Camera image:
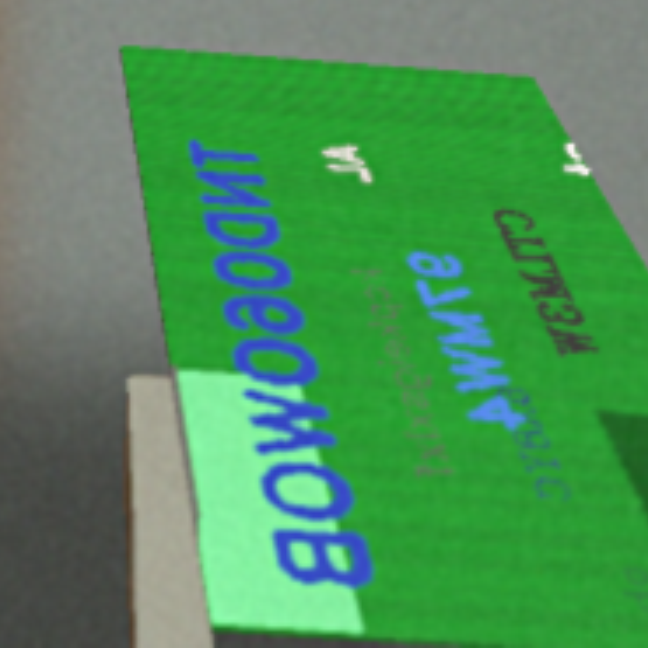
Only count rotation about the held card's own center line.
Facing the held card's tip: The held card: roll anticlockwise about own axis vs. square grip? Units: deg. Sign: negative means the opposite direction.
5
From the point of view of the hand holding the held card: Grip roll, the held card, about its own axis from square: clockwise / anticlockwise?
Clockwise
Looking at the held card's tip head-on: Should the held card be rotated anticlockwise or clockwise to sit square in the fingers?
Clockwise
